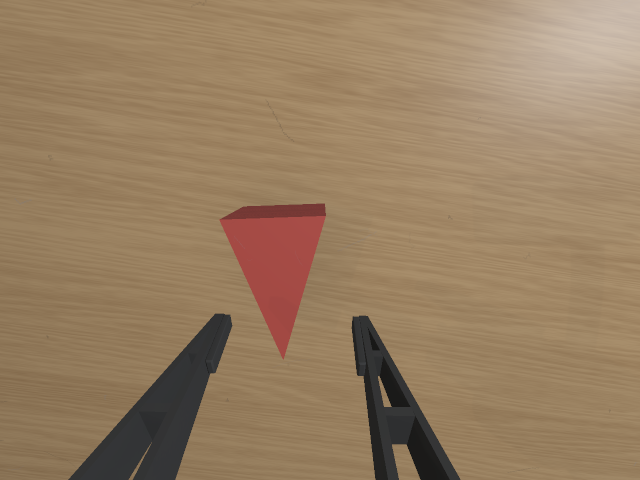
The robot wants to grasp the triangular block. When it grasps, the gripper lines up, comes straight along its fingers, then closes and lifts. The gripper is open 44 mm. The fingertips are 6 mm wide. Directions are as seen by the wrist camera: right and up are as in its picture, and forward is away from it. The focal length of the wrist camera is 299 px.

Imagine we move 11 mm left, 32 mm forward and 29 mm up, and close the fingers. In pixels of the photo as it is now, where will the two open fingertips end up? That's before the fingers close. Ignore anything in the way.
(228, 241) and (321, 242)

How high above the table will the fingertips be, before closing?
25 mm

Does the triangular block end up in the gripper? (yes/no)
yes
